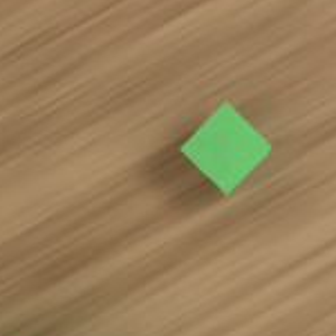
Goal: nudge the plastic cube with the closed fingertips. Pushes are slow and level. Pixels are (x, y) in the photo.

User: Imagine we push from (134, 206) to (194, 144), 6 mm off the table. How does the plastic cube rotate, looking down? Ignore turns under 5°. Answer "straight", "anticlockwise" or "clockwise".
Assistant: clockwise
